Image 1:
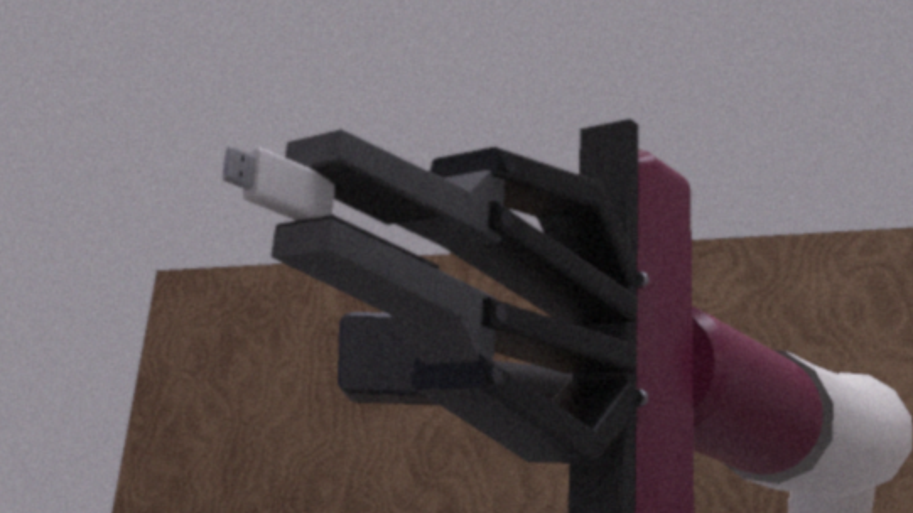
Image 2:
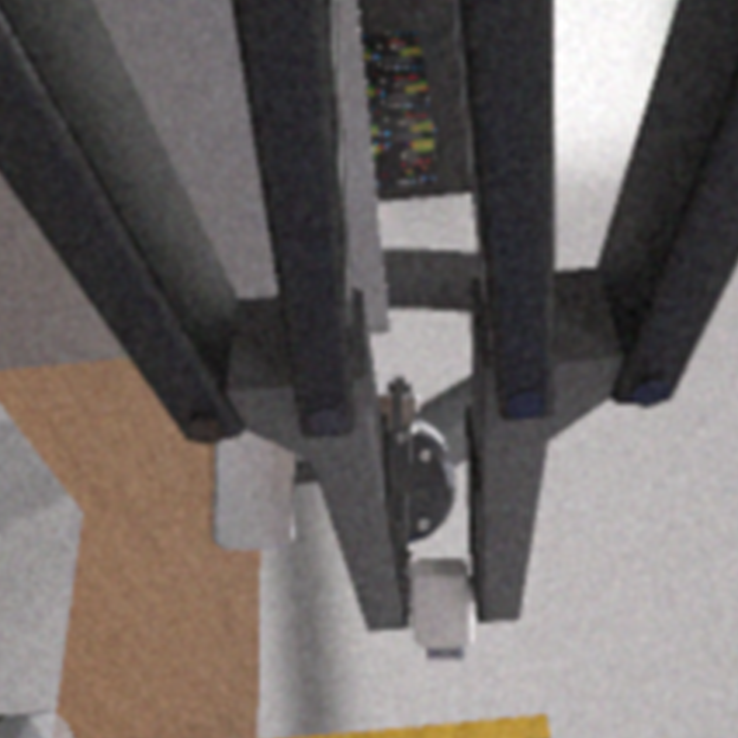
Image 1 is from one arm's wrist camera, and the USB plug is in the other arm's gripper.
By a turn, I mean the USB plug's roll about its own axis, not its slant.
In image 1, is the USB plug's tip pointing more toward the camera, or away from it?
toward
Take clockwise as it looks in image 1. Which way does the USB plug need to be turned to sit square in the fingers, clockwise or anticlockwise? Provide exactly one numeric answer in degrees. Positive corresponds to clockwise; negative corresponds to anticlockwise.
4
